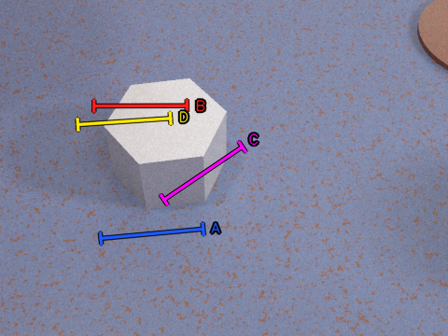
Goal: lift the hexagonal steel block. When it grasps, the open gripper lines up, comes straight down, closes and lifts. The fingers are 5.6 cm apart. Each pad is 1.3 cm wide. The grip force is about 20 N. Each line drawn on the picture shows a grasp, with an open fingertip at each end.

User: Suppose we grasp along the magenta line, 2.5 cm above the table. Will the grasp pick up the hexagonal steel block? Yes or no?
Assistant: No
